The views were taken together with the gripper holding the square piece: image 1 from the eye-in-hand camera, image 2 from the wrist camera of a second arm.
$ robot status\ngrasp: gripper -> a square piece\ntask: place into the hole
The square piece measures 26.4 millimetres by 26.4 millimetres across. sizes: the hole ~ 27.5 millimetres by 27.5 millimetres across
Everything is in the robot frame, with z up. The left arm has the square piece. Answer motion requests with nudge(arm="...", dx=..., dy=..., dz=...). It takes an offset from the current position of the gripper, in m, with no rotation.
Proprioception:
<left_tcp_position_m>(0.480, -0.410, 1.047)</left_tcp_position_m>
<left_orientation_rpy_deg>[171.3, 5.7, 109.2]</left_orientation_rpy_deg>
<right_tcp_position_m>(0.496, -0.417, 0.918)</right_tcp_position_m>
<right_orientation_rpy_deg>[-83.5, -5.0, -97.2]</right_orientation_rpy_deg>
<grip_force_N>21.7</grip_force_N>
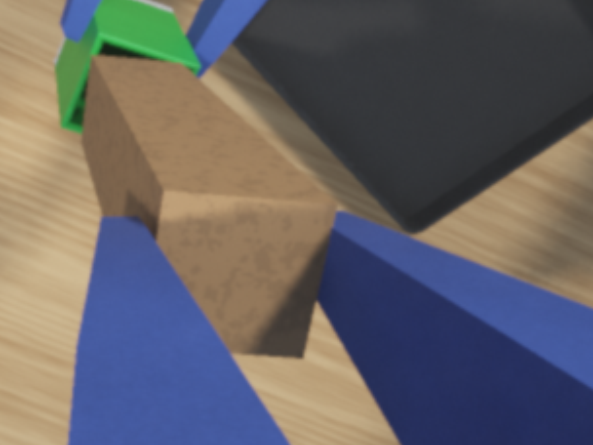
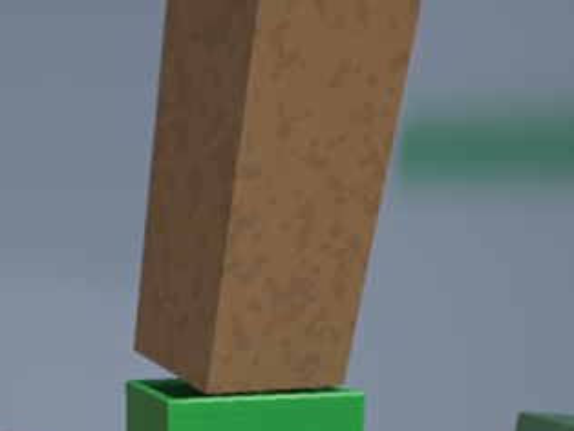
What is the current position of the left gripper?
(0.480, -0.410, 1.047)
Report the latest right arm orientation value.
[-83.5, -5.0, -97.2]
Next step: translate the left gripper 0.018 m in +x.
nudge(arm="left", dx=0.018, dy=0.000, dz=0.000)
